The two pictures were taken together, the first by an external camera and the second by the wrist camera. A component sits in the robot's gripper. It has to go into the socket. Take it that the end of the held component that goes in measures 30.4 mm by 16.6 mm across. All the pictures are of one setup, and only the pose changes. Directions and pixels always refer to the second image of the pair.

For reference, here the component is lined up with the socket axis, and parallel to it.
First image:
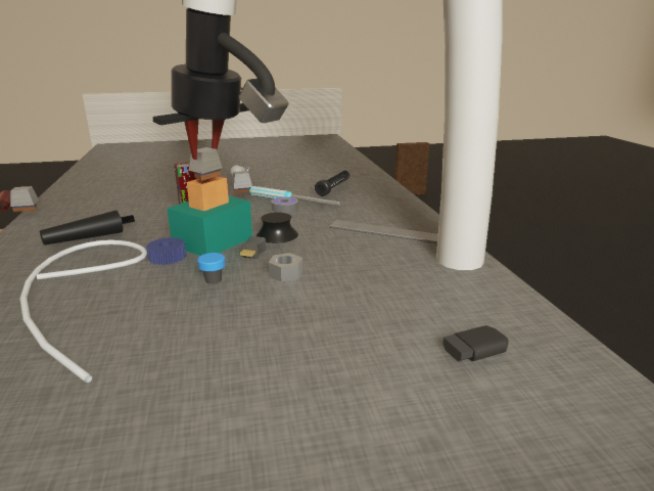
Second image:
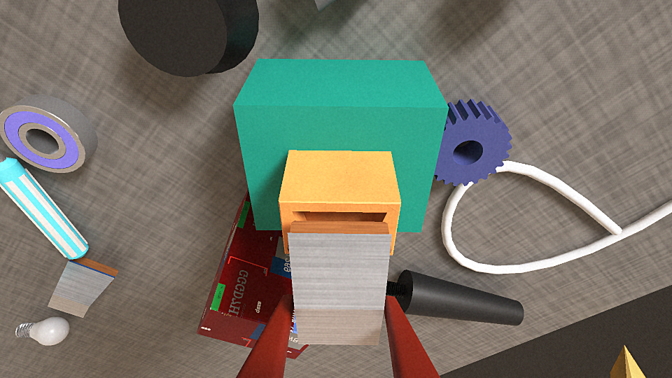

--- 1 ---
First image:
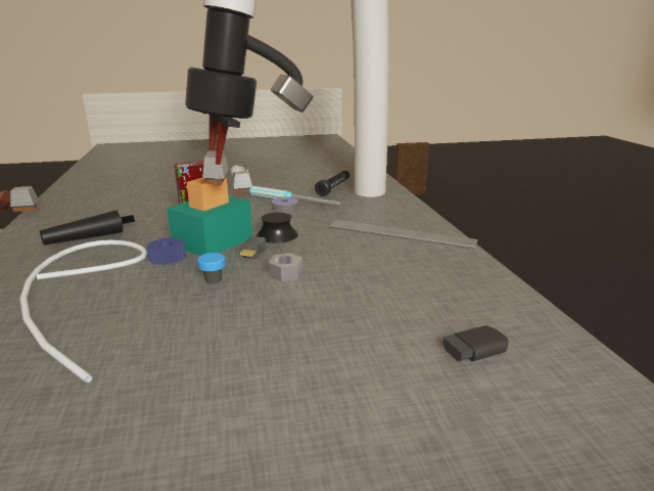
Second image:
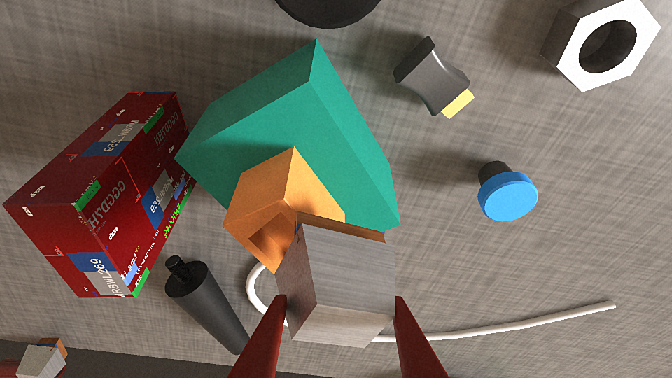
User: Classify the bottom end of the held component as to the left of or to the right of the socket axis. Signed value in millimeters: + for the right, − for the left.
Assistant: +14.5
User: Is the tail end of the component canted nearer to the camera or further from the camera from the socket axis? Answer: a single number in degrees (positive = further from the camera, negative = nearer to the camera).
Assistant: +1
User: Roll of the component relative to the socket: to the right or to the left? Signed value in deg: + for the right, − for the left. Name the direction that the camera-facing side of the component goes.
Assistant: -35
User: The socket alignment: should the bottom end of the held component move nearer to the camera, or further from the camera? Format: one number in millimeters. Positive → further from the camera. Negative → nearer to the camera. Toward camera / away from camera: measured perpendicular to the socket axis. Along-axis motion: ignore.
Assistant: +9.9
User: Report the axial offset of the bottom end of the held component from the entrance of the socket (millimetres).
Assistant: 2.2
